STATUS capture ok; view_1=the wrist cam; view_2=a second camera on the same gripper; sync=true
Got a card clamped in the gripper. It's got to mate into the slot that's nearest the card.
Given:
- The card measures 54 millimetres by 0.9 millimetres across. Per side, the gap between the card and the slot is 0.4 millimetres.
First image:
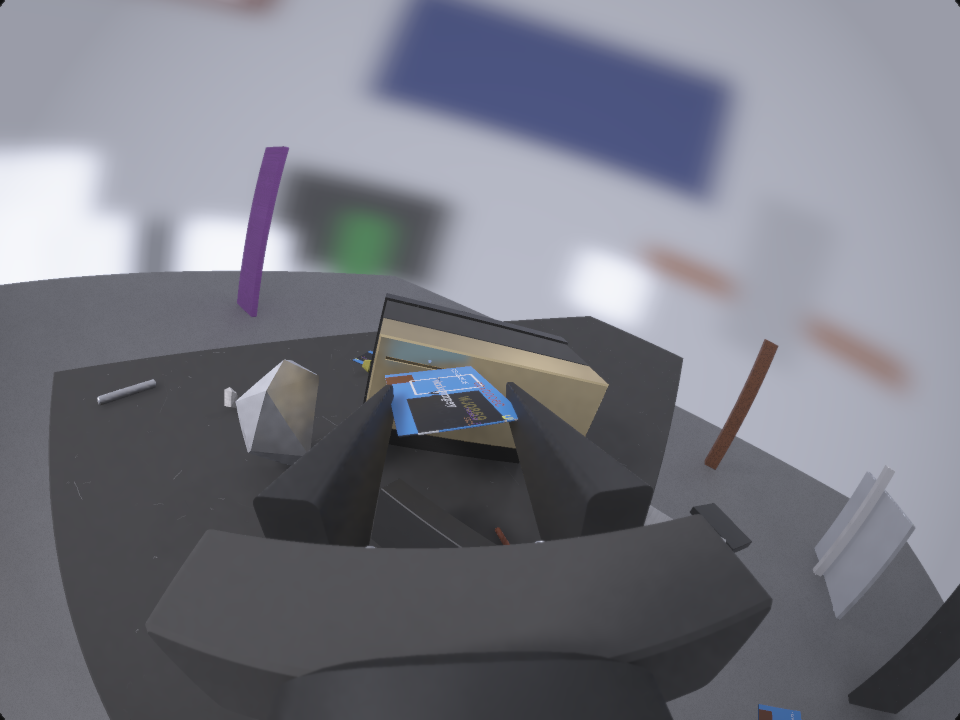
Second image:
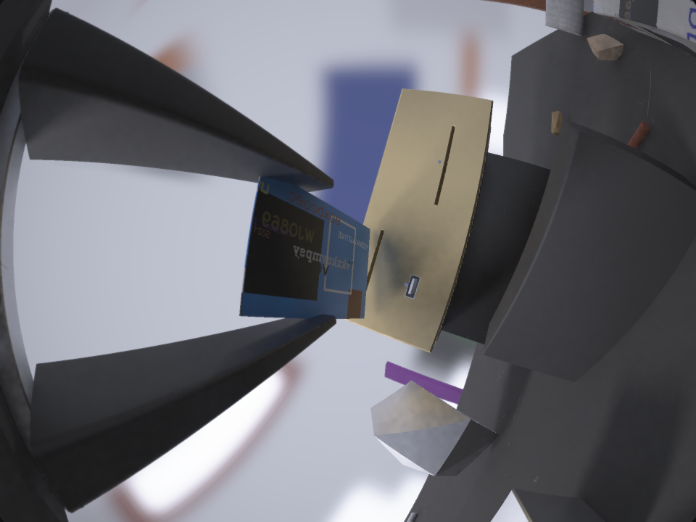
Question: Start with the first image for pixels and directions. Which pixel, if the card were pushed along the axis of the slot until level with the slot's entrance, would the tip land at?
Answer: [428, 367]
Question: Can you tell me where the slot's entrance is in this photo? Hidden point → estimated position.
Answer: [428, 366]
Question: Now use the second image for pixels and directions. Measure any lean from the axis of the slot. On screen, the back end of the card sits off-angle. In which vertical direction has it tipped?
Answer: Up
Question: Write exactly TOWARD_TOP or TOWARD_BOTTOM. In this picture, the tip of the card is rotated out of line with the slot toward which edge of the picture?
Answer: TOWARD_BOTTOM
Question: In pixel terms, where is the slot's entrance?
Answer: [370, 272]
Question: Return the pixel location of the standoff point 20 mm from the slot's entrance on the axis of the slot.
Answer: [358, 272]
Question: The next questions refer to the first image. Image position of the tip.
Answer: [428, 371]
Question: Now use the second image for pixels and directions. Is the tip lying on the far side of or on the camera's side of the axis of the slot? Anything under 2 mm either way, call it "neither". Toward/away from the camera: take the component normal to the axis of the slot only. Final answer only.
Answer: neither
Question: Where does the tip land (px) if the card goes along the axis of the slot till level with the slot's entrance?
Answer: [370, 273]
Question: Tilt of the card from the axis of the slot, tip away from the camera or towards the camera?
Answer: towards
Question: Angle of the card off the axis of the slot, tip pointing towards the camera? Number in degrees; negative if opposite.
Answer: 8.4
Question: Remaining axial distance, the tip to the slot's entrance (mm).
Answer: 6.4 mm
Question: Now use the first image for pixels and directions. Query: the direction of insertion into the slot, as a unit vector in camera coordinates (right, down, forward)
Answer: [-0.18, -0.38, 0.91]
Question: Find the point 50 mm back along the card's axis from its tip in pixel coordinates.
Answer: [445, 398]
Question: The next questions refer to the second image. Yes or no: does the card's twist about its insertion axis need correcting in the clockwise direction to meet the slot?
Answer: Yes
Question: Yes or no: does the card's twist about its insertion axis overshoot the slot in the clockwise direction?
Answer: No
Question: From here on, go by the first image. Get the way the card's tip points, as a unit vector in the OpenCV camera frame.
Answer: [-0.30, -0.24, 0.92]
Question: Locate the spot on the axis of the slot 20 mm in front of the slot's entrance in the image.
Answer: [430, 380]
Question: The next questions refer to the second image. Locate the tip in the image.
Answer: [366, 272]
